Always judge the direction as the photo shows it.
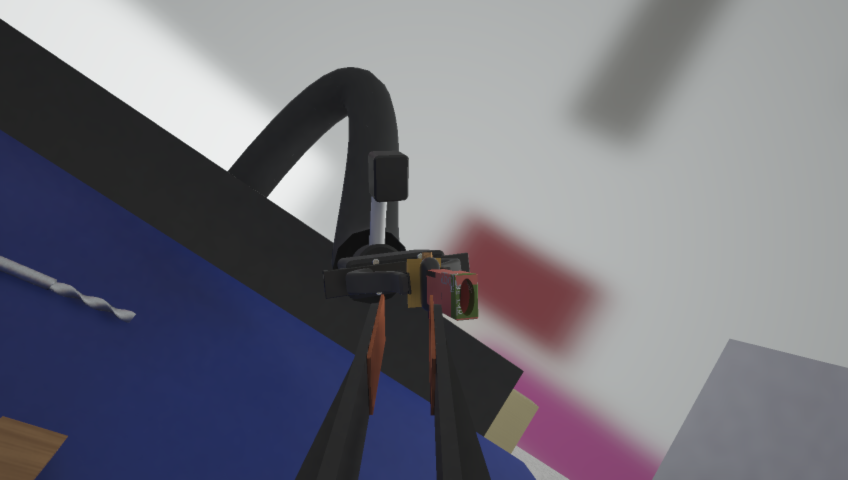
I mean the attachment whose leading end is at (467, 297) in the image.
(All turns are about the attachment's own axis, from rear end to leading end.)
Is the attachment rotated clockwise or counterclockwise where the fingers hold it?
clockwise

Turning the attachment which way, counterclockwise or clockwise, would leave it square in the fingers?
counterclockwise
